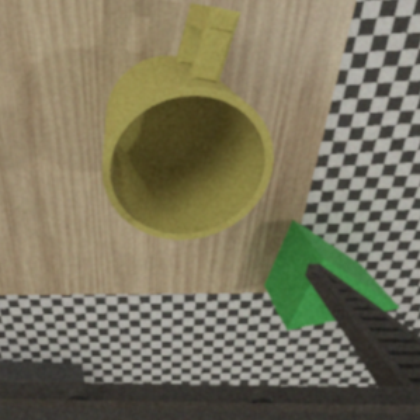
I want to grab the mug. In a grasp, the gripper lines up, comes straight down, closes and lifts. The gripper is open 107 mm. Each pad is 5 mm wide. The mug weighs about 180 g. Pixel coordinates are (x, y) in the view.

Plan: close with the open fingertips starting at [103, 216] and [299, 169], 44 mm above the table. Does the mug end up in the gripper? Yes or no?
No
